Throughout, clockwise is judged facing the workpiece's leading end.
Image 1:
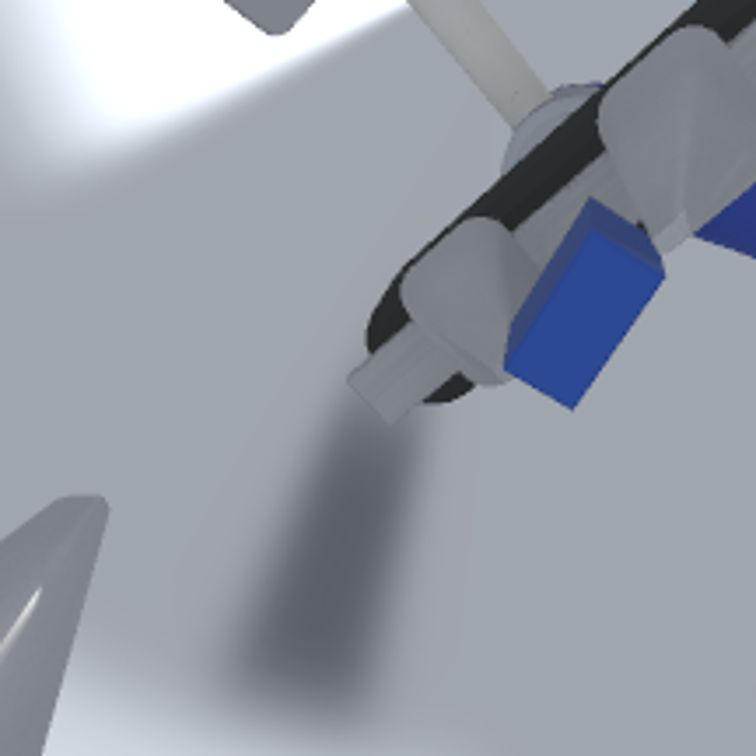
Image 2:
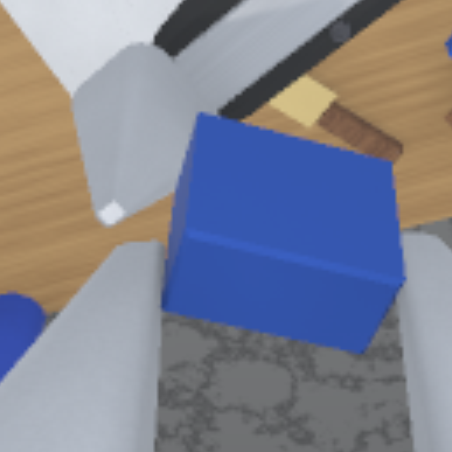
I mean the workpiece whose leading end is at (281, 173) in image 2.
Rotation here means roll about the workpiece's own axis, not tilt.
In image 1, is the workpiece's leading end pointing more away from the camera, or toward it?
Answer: toward

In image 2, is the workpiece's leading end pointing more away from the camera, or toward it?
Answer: away

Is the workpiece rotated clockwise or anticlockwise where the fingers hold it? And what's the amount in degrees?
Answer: anticlockwise, 18°

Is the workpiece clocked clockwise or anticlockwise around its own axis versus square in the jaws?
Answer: anticlockwise
